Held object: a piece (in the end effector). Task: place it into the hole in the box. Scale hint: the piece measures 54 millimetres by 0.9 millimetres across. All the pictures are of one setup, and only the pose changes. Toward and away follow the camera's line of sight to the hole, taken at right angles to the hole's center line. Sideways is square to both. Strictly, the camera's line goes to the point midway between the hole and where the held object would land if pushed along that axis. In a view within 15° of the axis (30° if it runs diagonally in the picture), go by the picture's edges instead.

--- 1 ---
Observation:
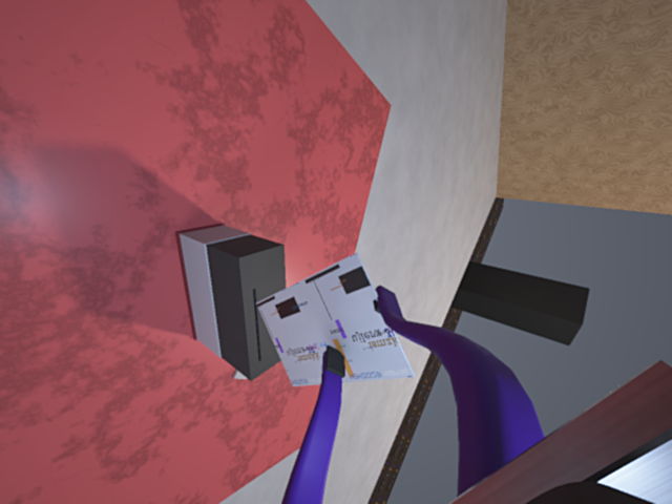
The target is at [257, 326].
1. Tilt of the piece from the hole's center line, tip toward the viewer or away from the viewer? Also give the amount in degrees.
away, 28°

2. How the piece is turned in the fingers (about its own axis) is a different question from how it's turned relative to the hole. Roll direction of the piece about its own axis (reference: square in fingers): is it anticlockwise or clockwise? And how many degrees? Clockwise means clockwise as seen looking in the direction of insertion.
anticlockwise, 30°

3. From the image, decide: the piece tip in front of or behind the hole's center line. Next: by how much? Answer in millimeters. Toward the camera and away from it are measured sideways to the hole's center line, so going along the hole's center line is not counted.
in front, 3.0 mm

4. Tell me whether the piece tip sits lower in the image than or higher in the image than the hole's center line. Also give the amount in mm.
lower, 3.4 mm
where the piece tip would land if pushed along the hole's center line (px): [251, 329]

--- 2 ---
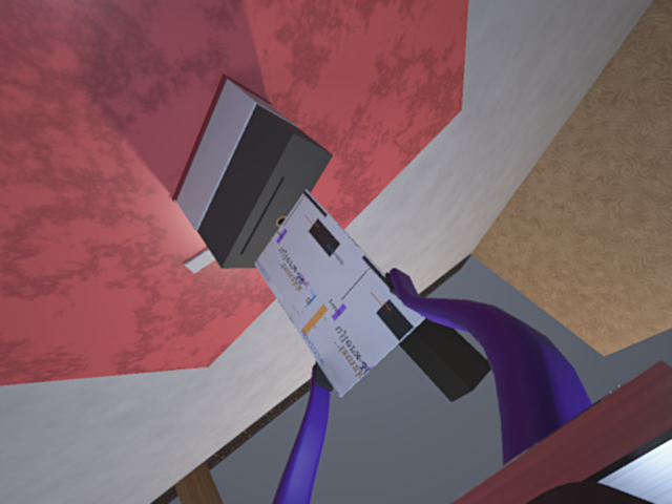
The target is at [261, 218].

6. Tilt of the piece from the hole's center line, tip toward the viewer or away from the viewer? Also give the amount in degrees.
0°

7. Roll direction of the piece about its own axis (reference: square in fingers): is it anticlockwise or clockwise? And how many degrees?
clockwise, 2°

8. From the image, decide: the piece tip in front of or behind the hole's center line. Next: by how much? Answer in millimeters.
in front, 2.2 mm

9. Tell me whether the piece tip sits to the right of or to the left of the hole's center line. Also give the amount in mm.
right, 3.6 mm
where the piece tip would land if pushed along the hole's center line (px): [264, 212]

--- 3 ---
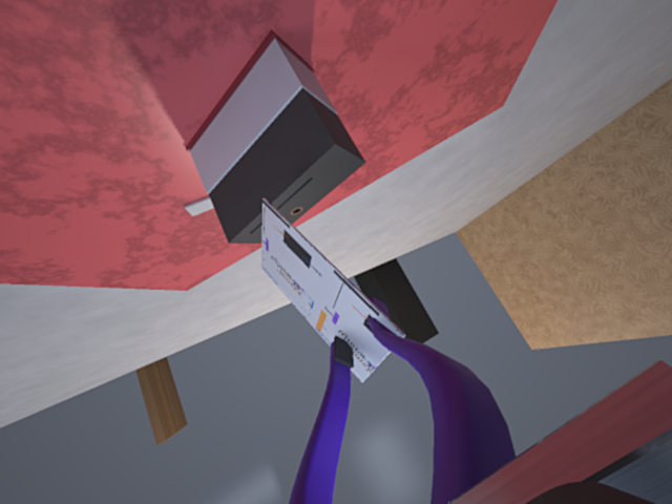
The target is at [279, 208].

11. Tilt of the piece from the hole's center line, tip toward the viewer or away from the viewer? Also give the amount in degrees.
away, 11°

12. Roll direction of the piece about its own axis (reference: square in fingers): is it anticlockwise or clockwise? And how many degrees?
anticlockwise, 31°

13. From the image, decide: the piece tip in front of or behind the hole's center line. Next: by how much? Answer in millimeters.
in front, 6.9 mm

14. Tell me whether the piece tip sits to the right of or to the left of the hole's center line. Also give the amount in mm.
left, 15.0 mm
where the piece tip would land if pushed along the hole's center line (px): [251, 213]

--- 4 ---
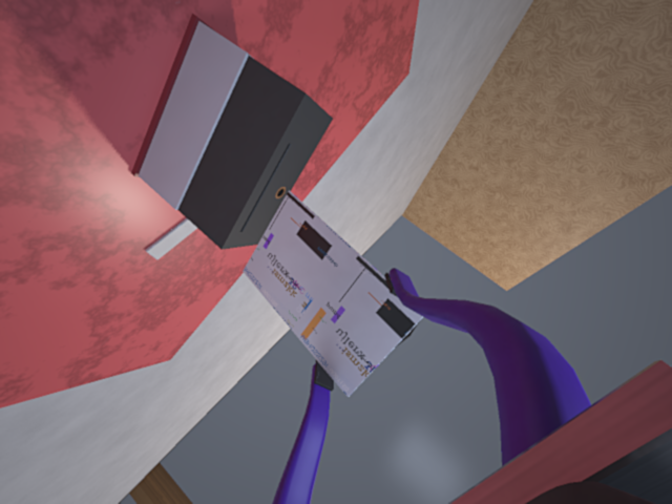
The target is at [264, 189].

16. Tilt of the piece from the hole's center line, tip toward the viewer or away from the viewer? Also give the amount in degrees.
away, 9°

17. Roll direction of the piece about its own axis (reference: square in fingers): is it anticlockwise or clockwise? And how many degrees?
0°

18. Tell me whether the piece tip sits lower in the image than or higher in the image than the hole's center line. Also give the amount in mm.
lower, 17.8 mm
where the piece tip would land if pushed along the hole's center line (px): [245, 217]

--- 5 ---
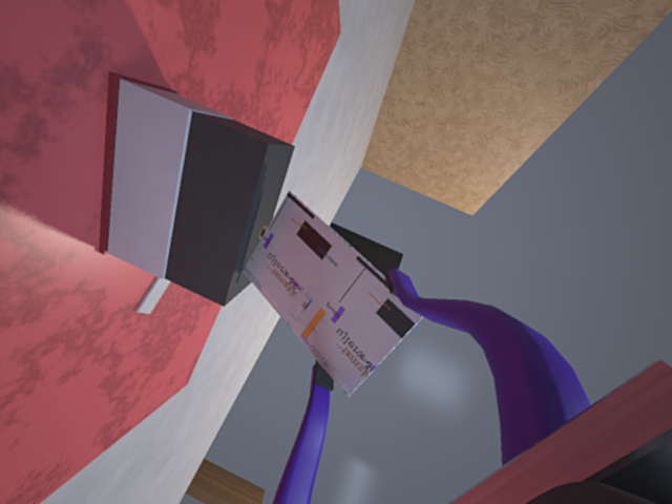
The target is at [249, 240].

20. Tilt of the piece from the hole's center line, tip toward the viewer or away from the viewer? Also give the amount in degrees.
away, 18°

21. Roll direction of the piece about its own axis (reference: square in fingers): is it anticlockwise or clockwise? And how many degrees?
0°

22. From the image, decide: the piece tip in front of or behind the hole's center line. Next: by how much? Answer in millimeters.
behind, 1.2 mm

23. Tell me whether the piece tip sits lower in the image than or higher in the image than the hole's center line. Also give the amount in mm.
higher, 6.8 mm
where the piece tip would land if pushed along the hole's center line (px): [255, 229]

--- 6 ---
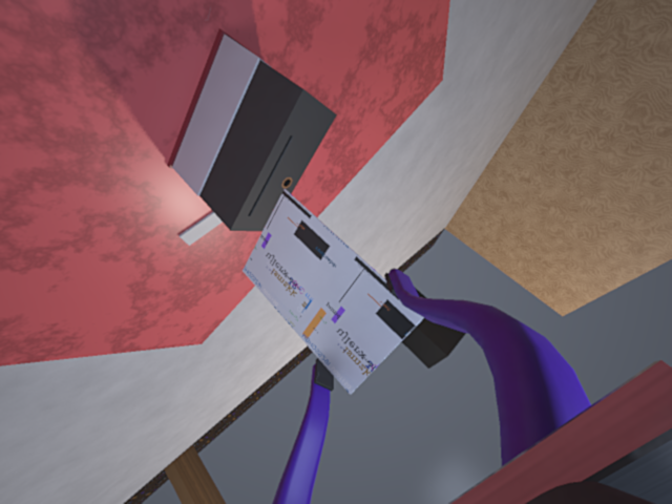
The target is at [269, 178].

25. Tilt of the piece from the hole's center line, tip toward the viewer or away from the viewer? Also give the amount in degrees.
toward, 1°

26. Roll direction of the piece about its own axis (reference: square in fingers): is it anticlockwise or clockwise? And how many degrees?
anticlockwise, 4°

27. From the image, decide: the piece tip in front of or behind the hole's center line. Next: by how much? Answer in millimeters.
in front, 8.3 mm

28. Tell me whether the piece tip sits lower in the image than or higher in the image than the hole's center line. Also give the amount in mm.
lower, 24.5 mm
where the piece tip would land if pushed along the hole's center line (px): [232, 201]

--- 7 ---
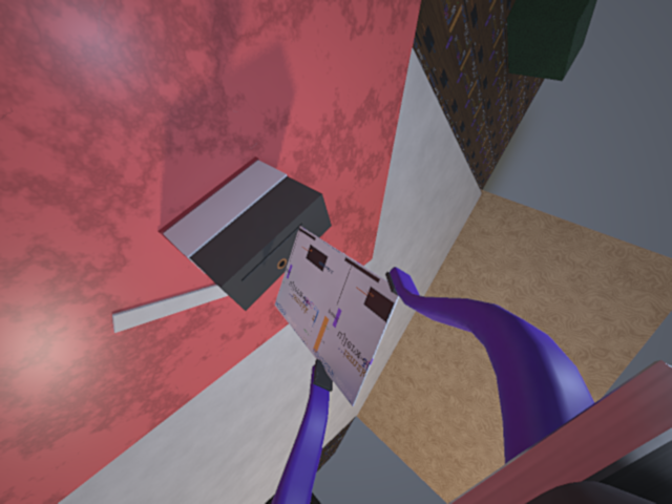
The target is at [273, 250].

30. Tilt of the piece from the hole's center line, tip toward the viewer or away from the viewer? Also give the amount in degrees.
away, 20°

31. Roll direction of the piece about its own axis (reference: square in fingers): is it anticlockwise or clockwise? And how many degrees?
anticlockwise, 6°

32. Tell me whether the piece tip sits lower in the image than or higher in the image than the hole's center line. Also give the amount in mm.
lower, 3.2 mm
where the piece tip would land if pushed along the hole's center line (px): [271, 255]

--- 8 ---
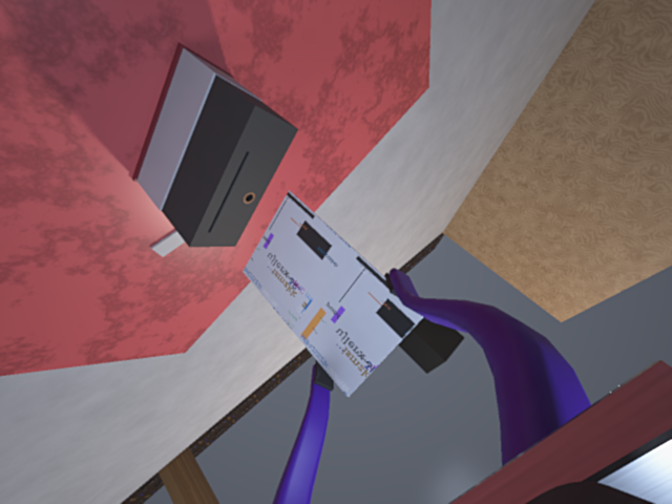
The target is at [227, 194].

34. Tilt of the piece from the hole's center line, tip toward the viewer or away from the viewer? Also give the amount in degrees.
0°

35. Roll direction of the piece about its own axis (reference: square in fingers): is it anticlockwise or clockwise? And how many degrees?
0°

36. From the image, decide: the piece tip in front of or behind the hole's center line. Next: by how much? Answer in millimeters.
0.0 mm

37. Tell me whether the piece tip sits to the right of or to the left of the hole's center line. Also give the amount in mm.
0.0 mm
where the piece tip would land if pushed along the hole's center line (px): [227, 194]
